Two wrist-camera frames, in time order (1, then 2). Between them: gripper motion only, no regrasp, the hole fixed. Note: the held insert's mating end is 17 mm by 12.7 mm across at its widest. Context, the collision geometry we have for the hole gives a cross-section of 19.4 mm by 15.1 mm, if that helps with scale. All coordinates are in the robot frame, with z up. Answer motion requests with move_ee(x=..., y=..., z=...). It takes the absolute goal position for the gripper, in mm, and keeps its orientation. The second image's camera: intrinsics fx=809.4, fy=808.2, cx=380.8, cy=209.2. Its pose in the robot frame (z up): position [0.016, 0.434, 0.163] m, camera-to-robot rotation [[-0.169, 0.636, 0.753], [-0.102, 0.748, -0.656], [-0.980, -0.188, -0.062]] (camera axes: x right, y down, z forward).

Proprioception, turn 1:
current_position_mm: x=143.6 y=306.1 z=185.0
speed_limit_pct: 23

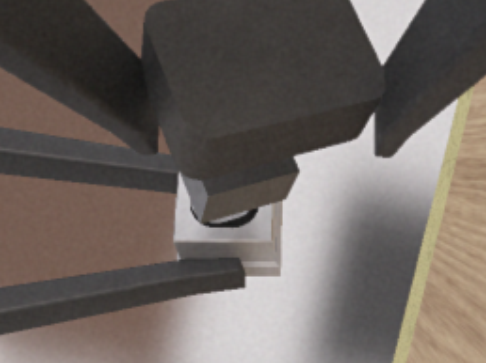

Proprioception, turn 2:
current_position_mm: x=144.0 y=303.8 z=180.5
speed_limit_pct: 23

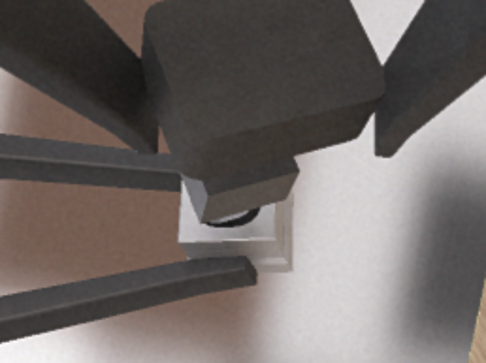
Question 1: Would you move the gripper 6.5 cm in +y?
move_ee(x=144.0, y=368.8, z=180.5)
